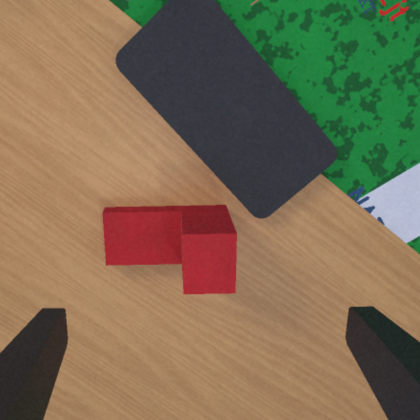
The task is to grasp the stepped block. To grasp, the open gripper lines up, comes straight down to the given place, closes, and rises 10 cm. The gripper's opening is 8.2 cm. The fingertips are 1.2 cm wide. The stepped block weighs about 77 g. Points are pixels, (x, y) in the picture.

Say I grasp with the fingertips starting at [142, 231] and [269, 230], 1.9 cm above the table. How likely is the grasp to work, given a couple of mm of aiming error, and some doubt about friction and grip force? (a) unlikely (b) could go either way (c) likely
c
